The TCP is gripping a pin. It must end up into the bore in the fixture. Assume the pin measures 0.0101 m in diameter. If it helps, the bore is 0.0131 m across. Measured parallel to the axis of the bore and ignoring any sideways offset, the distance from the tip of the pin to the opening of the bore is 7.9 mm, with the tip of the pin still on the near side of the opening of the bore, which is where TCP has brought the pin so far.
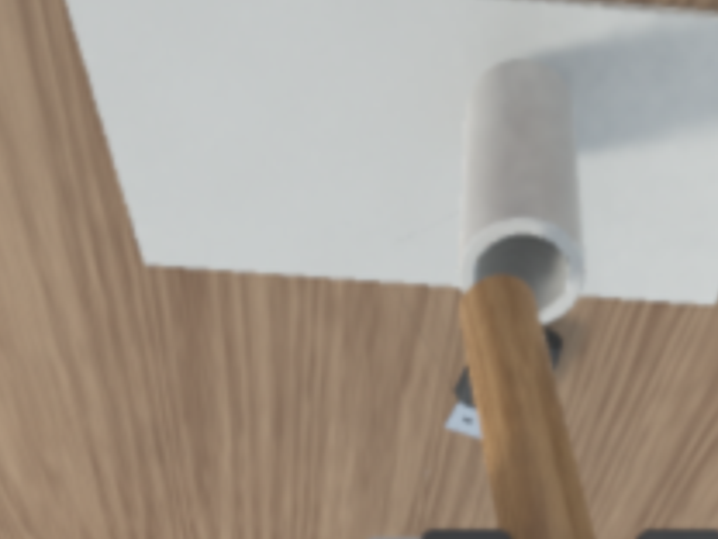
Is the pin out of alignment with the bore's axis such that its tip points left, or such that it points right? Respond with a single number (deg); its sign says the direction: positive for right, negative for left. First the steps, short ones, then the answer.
Tip at [496, 301]
30 mm back along its center line: [533, 474]
If it were straight, that would be at [494, 475]
The difference has a component of 39.1 px right
At about 8.82 px/mm, that's 39.1 / 8.82 = 4.4 mm
Its back end leans asin(4.4 / 30) = 8° that way, so its tip points left
Answer: -8

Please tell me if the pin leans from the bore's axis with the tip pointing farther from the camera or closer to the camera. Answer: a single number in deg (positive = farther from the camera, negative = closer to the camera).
0

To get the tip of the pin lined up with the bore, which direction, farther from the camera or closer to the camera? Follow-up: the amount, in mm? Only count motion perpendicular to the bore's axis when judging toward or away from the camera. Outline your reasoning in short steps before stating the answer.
Tip at [496, 301], bore at [522, 277]
Gap along the axis ≈ 7.9 mm
Pushed straight in, it lands at [496, 263]
Its miss has a component of 14.1 px closer to the camera
Scale that way ≈ 6.24 px/mm
Offset = 14.1 / 6.24 = 2.3 mm
Answer: 2.3 mm farther

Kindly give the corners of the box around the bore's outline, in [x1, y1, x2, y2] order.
[474, 235, 569, 315]

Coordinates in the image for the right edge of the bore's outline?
[569, 277]

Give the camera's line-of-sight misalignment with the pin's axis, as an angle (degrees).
39
